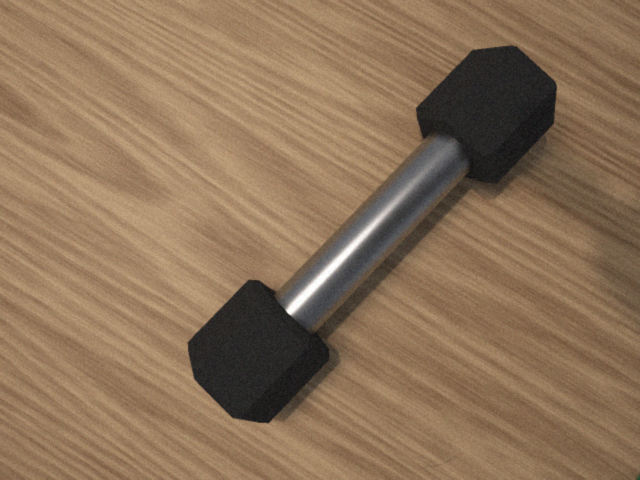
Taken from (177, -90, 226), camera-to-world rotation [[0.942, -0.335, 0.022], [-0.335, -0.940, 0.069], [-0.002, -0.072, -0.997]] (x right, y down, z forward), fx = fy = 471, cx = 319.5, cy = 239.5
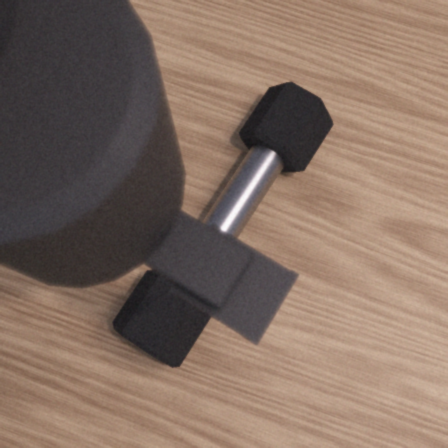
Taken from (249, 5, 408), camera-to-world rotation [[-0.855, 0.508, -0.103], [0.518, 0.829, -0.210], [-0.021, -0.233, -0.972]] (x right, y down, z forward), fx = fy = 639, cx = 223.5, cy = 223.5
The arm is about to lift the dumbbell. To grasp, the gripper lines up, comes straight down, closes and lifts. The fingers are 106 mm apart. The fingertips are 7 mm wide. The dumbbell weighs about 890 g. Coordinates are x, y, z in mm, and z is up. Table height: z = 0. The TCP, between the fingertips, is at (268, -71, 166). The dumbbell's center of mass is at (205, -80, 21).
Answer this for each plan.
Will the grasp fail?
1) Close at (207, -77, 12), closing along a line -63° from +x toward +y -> No.
